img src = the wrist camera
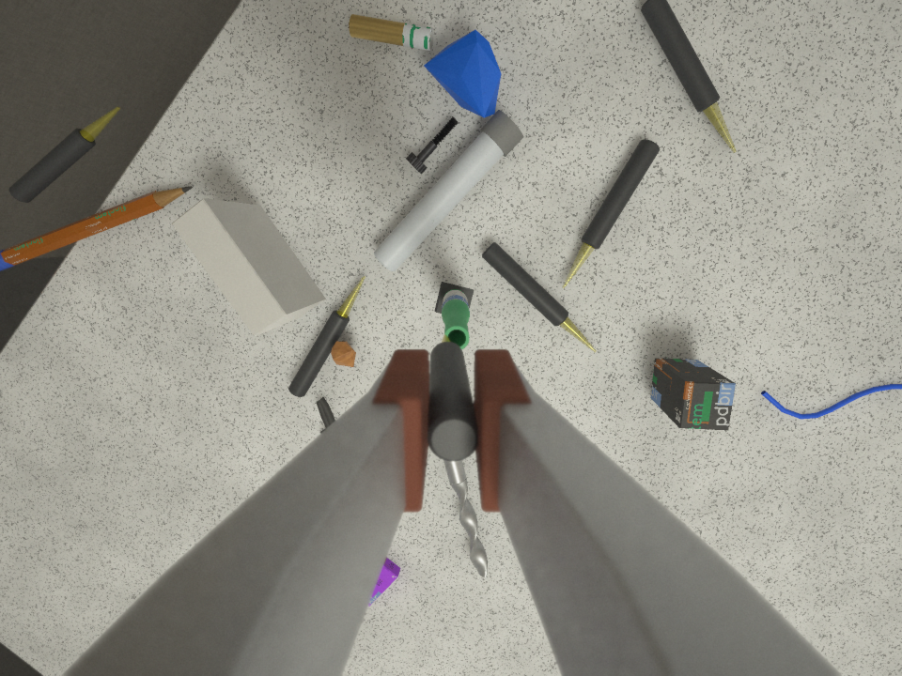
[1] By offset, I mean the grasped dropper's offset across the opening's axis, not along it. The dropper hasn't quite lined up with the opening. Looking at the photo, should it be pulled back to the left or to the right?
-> It should be pulled back to the right.
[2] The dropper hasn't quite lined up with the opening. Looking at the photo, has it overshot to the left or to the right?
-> It has overshot to the left.
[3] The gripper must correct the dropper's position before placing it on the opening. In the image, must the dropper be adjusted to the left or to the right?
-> To the right
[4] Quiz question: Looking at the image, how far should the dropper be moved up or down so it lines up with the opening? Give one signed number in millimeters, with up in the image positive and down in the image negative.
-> -1.8 mm
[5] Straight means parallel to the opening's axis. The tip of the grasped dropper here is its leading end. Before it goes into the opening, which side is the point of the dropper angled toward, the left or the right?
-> It's angled toward the left.
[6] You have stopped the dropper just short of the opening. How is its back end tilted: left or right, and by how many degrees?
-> Right, 2°
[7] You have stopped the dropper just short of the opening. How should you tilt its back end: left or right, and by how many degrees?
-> Left, 2°
